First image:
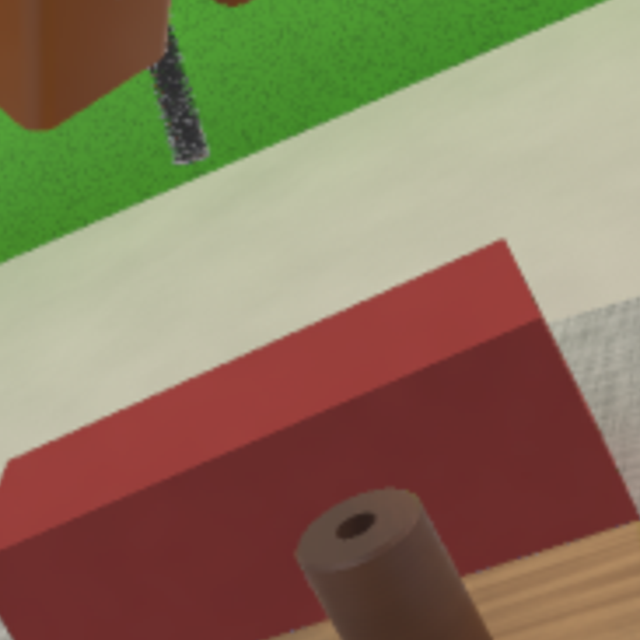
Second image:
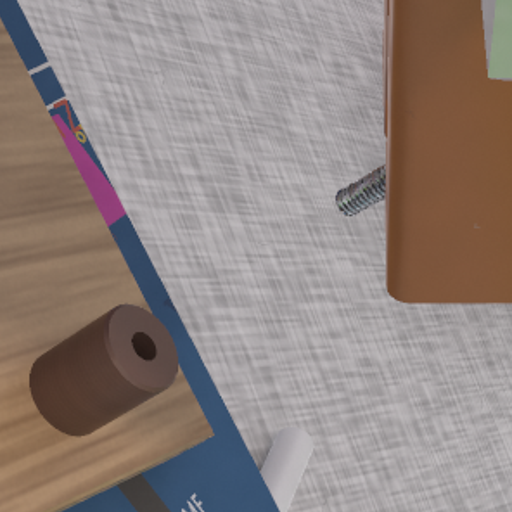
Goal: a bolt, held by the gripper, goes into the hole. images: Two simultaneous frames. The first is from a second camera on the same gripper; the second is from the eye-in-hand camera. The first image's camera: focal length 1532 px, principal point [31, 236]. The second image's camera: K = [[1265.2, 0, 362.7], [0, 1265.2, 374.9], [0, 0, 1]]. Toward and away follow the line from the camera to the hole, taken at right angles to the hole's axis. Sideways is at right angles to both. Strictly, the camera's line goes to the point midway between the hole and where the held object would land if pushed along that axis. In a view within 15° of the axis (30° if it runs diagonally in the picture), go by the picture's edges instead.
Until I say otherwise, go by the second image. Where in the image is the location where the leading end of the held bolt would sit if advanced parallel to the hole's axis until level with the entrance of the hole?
[124, 342]
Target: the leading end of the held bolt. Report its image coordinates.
[346, 203]
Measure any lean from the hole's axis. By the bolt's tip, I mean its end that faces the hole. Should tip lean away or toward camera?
toward
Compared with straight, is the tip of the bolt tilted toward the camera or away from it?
The tip is tilted 12° away from the camera.
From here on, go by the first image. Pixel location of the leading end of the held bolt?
[192, 159]
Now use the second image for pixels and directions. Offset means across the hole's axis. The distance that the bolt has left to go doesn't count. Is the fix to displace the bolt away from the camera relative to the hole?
Yes
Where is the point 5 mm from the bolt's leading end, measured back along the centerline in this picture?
[380, 184]
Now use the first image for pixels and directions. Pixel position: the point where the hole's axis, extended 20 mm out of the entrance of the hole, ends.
[242, 317]
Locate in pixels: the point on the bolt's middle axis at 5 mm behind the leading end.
[174, 96]
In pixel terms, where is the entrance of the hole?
[355, 525]
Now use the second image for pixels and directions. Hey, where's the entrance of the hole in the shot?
[144, 346]
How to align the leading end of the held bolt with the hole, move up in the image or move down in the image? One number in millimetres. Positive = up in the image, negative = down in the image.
-1.5
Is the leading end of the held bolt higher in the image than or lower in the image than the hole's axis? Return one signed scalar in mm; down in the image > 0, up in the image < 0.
-1.5
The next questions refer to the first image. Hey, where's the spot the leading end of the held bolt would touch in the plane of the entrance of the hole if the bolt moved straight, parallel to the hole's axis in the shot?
[386, 521]
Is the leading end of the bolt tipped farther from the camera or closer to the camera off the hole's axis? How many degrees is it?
Closer, 1°
